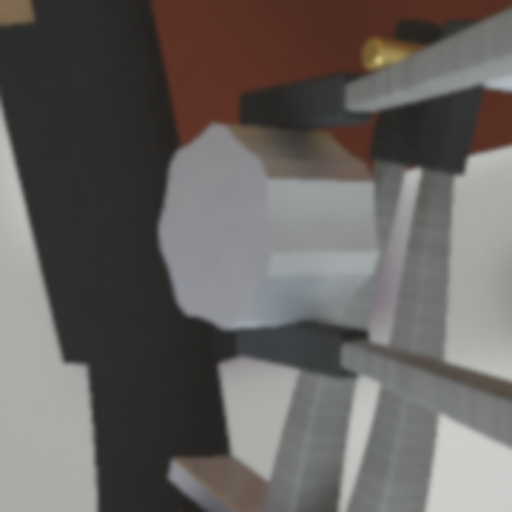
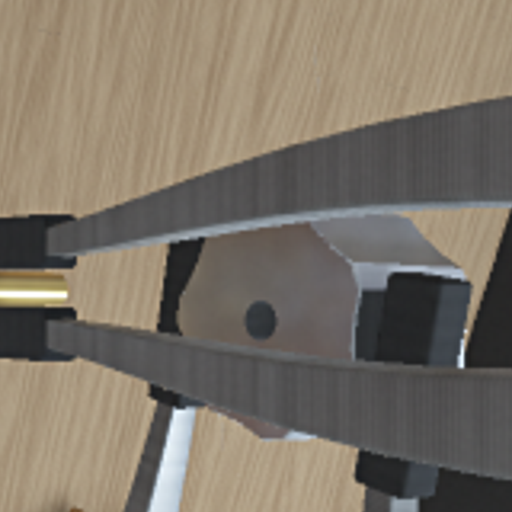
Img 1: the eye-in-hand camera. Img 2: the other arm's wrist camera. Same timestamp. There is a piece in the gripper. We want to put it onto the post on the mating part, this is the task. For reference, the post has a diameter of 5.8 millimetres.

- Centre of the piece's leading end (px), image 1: (314, 226)
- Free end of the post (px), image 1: (370, 53)
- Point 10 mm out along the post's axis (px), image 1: (330, 47)
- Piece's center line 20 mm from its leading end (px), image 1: (227, 226)
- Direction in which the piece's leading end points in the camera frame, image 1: [0.86, 0.00, 0.52]
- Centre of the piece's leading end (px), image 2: (260, 320)
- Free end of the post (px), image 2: (60, 289)
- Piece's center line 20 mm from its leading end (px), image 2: (352, 322)
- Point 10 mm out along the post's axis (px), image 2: (105, 290)
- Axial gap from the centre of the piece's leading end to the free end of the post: 12.1 mm
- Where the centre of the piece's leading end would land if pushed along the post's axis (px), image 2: (199, 320)
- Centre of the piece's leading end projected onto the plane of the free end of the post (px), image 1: (362, 227)
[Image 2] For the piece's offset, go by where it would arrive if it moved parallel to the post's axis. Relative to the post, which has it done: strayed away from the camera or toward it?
toward
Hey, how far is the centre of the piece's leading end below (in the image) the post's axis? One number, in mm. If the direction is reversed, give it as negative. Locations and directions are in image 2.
4.7
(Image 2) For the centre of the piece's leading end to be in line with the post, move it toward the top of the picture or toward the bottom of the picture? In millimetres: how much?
Up, 4.7 mm
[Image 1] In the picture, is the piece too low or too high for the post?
It's too low in the picture.
